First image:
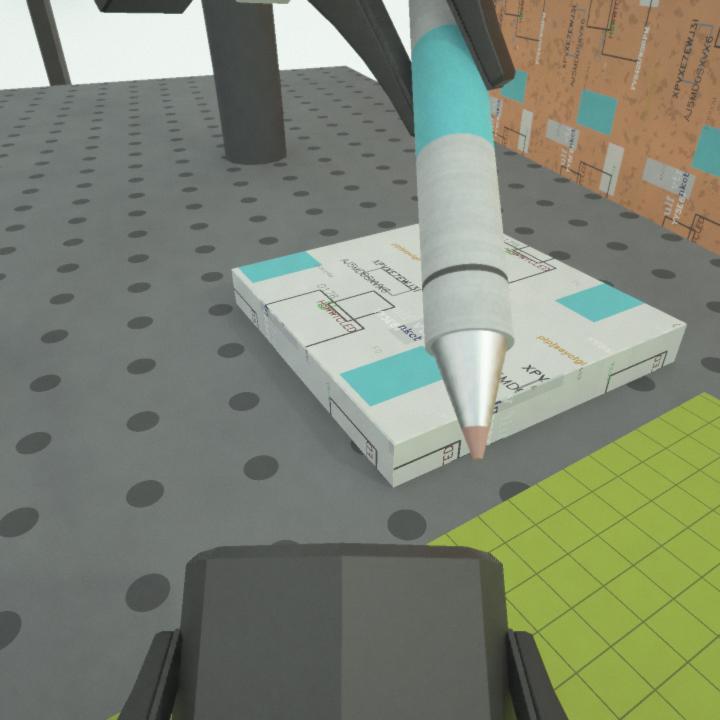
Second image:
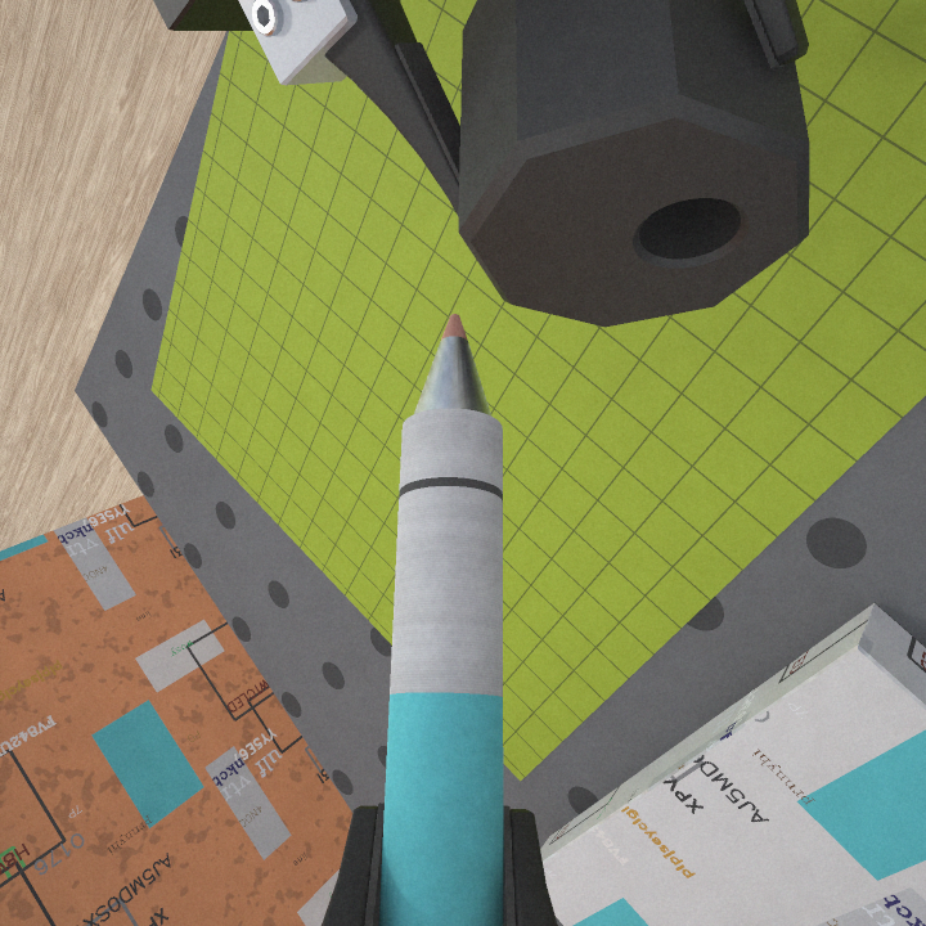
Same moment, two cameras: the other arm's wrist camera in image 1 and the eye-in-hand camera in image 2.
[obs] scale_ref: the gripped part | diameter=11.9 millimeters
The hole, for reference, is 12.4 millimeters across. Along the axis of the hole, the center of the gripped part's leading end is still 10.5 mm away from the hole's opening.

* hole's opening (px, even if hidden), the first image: [304, 554]
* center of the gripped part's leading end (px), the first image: [477, 459]
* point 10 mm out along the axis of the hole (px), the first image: [306, 486]
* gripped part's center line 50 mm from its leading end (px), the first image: [453, 140]
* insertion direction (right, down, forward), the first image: [0.00, 0.93, -0.36]
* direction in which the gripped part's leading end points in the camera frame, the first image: [0.00, 0.93, -0.36]
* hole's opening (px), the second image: [689, 235]
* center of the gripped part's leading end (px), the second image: [454, 316]
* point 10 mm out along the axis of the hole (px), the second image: [696, 303]
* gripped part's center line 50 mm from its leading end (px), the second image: [445, 735]
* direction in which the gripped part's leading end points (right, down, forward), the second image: [0.02, -0.94, 0.35]
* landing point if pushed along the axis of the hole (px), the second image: [456, 246]
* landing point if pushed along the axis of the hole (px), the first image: [484, 546]
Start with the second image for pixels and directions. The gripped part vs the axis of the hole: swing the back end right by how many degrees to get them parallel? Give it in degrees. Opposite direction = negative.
0
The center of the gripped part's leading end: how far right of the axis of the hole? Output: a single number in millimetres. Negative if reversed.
-29.7
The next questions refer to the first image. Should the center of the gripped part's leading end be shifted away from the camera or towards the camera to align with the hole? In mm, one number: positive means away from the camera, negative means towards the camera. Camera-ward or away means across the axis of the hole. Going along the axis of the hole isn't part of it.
17.8
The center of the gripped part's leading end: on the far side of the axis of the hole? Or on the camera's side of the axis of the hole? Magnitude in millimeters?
camera's side, 17.8 mm
